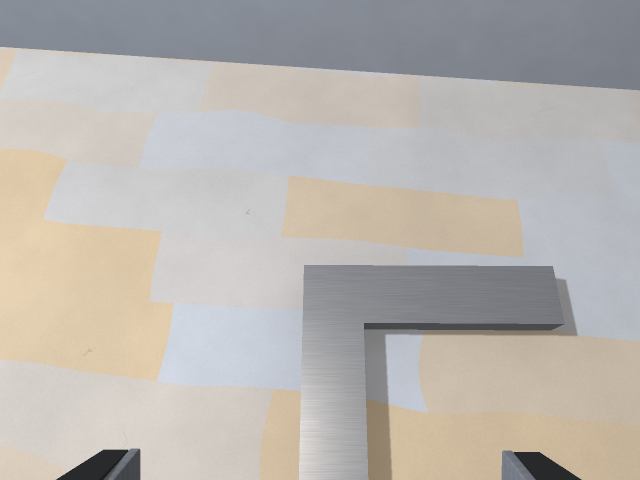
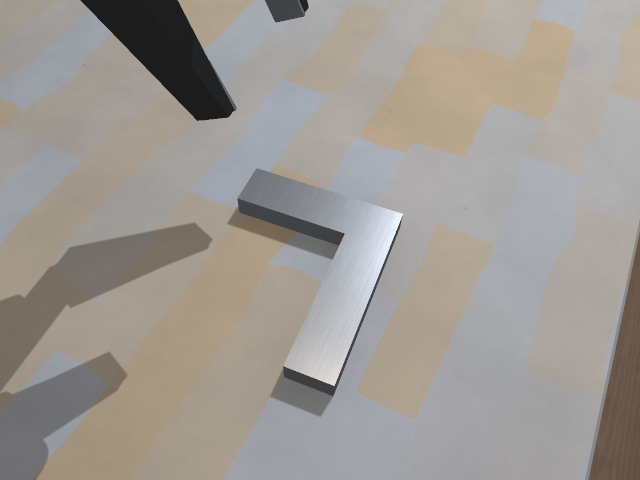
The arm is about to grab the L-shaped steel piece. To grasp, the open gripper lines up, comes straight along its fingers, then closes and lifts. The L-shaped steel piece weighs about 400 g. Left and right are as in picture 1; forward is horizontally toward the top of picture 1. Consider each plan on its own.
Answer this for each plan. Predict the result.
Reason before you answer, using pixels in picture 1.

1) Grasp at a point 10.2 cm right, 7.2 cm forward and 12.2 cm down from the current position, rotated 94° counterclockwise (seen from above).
Open fingertips: (510, 237) and (544, 374)
Their height above the table: -2.9 cm
Way in: a finger hits the table at (630, 365).
Answer: A finger hits the table on the way in.

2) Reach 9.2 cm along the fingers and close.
Open fingertips: (234, 356) and (411, 356)
Their height above the table: 1.0 cm
Way in: clear.
The fingers overlap it by 0.7 cm from their tips.
Width at the pads: 2.4 cm
Once gripped, the pads press on it head-on.
Weight: about 400 g
Center of mass: (394, 336)
The pads can hold that.
Answer: It's held firmly, and lifts cleanly.

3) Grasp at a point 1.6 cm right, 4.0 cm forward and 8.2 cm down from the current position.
Open fingertips: (273, 353) and (451, 354)
Their height above the table: 1.1 cm
Way in: clear.
The fingers overlap it by 0.5 cm from their tips.
Width at the pads: 2.4 cm
Once gripped, the pads press on it head-on.
Weight: about 400 g
Center of mass: (394, 336)
The pads can hold that.
Answer: It's held firmly, and lifts cleanly.

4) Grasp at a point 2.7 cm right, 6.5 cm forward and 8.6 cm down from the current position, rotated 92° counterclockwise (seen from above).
Open fingertips: (378, 219) and (393, 379)
Their height above the table: 0.7 cm
Way in: clear.
The fingers overlap it by 1.0 cm from their tips.
Width at the pads: 2.4 cm
Once gripped, the pads press on it head-on.
Weight: about 400 g
Center of mass: (394, 336)
The pads can hold that.
Answer: It's held firmly, and lifts cleanly.

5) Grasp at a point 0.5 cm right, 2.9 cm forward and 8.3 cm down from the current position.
Open fingertips: (244, 380) and (425, 381)
Their height above the table: 1.1 cm
Way in: clear.
The fingers overlap it by 0.6 cm from their tips.
Width at the pads: 2.4 cm
Once gripped, the pads press on it head-on.
Weight: about 400 g
Center of mass: (394, 336)
The pads can hold that.
Answer: It's held firmly, and lifts cleanly.

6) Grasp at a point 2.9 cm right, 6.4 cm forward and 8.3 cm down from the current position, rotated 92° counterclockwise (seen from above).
Open fingertips: (384, 219) and (400, 383)
Their height above the table: 1.0 cm
Way in: clear.
The fingers overlap it by 0.6 cm from their tips.
Width at the pads: 2.4 cm
Once gripped, the pads press on it head-on.
Weight: about 400 g
Center of mass: (394, 336)
The pads can hold that.
Answer: It's held firmly, and lifts cleanly.
